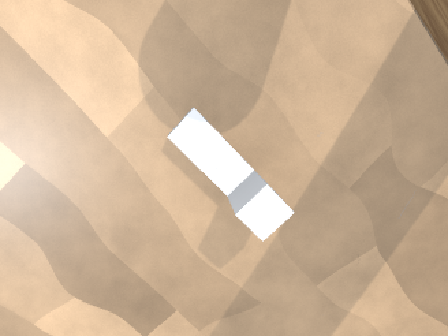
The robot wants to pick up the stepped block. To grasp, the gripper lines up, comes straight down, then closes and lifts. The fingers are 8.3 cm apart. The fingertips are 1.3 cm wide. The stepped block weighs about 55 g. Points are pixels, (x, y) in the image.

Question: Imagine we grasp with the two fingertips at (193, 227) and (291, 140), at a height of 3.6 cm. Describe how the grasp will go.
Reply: It's held firmly, and lifts cleanly.
